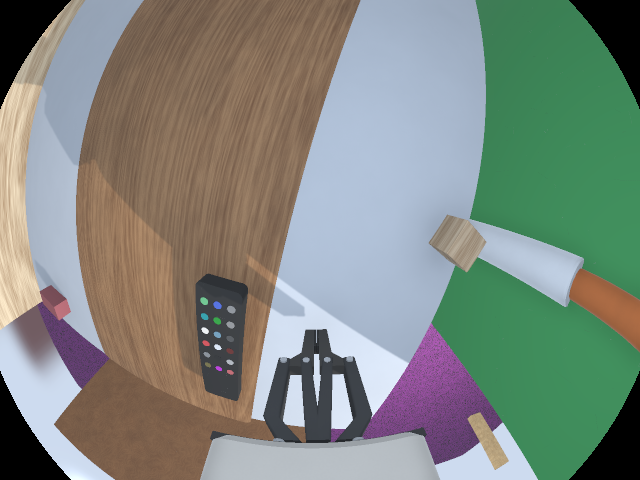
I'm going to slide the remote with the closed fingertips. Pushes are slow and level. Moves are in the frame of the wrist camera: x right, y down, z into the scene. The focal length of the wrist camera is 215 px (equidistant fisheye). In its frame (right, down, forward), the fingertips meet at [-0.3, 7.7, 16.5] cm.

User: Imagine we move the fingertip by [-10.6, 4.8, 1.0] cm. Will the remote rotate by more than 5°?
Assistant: Yes

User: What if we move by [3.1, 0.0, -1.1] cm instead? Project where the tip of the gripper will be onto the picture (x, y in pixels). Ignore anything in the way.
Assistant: [356, 338]

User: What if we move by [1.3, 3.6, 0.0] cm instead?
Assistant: [330, 368]

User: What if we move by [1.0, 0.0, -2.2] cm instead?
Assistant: [330, 345]

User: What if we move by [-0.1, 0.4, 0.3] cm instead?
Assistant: [315, 336]

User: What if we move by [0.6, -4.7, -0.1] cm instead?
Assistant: [324, 279]
